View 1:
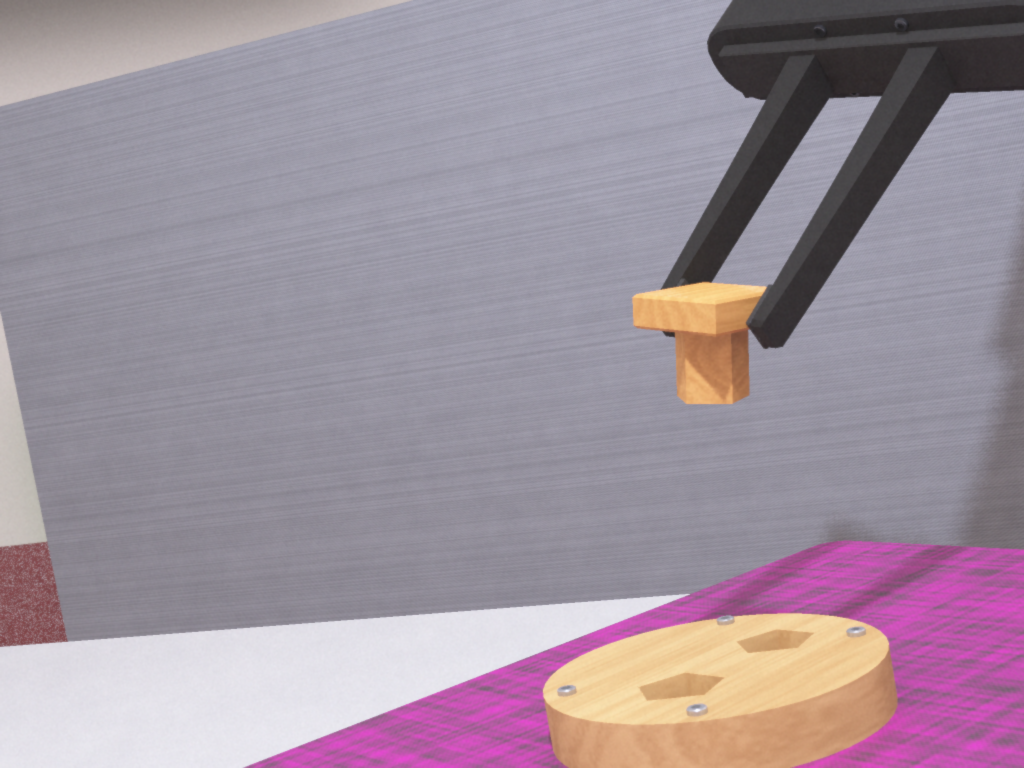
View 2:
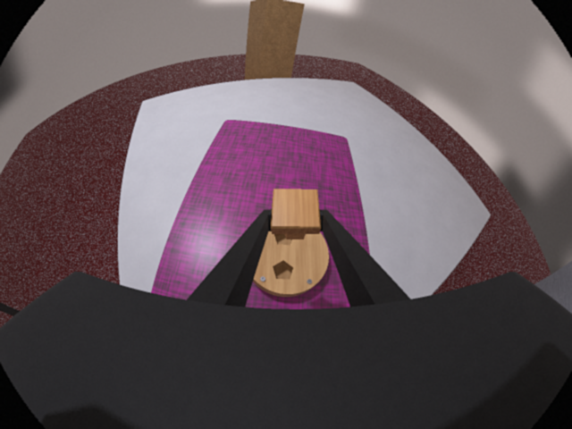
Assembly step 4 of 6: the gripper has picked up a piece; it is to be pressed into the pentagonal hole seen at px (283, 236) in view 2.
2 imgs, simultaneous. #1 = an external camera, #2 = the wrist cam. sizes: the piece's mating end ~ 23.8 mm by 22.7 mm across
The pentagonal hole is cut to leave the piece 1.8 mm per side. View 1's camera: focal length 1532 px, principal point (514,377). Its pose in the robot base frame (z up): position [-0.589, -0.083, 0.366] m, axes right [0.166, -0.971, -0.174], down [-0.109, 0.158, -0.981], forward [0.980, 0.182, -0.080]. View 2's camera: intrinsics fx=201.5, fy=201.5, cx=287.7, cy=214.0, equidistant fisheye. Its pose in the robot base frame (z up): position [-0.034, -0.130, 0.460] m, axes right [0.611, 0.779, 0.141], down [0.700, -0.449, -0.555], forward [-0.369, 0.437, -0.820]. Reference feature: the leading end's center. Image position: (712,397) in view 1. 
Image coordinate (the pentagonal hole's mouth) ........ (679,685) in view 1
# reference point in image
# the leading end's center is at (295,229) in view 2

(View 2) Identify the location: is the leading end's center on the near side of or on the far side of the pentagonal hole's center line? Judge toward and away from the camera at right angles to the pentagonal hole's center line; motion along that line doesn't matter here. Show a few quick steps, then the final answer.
View 2: leading end at (295,229), pentagonal hole at (283,236)
View 1: leading end at (712,397), pentagonal hole at (679,685)
Let g be the gap along the axis, d the offset away from view 2's camera, and s the offset to the right in view 2
s ≈ 9.1 mm
In view 2 it looks 8.7 mm out along the axis: 0.48 g + 0.88 d - 0.03 s = 8.7
In view 1 it looks 89.4 mm out along the axis: 0.96 g - 0.15 d + 0.25 s = 89.4
Solving: g = 85.1 mm, d = -36.2 mm
=> near side

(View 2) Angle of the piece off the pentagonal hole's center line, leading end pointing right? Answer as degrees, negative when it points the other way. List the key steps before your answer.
Leading end at (295,229)
30 mm back along its center line: (295,210)
If it were straight, that would be at (301,209)
The difference has a component of 5.7 px left
At about 1.32 px/mm, that's 5.7 / 1.32 = 4.3 mm
Its upper end leans asin(4.3 / 30) = 8° that way, so its leading end points right
=> 8

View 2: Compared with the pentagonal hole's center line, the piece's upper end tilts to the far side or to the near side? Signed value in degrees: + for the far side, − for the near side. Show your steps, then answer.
If it were straight, the piece would be seen about 31° from end-on
It's seen about 28° from end-on
Its upper end leans 31 - 28 = 3° to the near side, so its leading end points to the far side
=> -3

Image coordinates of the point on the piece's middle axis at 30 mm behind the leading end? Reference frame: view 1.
(709,306)

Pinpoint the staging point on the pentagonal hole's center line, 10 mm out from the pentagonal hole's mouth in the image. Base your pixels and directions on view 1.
(674,654)

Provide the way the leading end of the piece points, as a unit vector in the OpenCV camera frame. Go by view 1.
[0.05, 0.98, 0.18]

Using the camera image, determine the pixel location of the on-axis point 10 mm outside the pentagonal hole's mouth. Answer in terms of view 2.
(284,233)

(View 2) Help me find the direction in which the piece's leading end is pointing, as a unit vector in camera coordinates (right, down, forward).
[0.02, 0.54, 0.84]

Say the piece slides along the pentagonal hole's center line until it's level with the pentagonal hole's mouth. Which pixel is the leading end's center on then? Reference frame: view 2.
(283,262)

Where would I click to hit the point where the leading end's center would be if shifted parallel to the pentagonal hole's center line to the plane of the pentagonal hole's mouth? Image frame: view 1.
(754,649)

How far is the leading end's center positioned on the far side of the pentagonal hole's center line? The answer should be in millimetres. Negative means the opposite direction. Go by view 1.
27.2

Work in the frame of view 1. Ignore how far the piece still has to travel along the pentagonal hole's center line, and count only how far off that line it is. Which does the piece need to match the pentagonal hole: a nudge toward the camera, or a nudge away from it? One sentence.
It needs a nudge toward the camera.
